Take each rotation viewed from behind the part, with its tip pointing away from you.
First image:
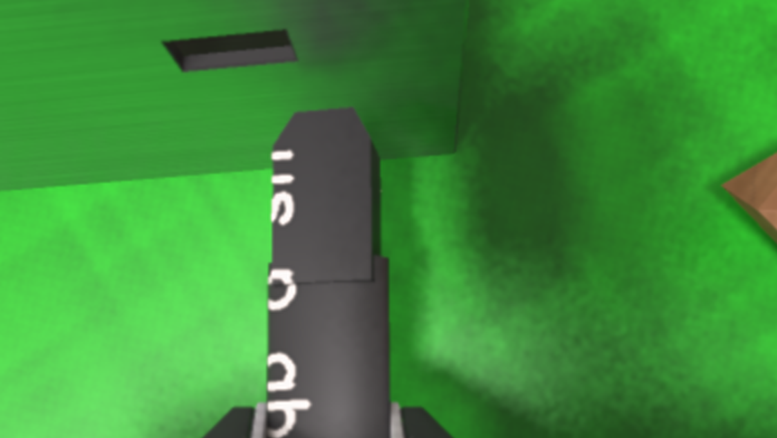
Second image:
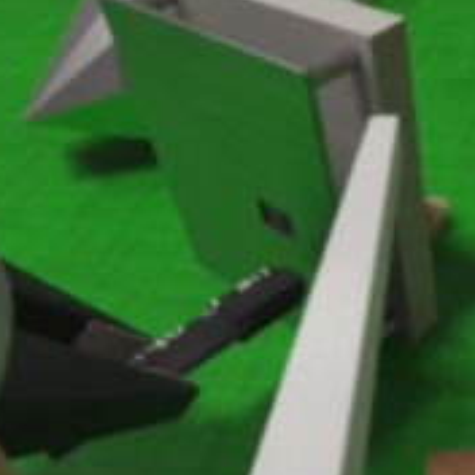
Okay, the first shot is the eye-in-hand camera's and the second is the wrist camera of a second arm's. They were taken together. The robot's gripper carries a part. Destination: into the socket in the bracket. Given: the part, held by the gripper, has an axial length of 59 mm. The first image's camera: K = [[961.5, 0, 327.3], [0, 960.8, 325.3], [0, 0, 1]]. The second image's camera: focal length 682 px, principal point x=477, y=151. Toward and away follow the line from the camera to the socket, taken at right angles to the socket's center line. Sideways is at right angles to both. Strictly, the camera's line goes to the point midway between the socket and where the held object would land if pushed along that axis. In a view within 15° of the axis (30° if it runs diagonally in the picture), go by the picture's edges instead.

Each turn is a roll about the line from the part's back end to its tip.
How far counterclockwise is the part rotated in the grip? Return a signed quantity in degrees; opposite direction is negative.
+12
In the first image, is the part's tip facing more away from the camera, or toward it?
Away
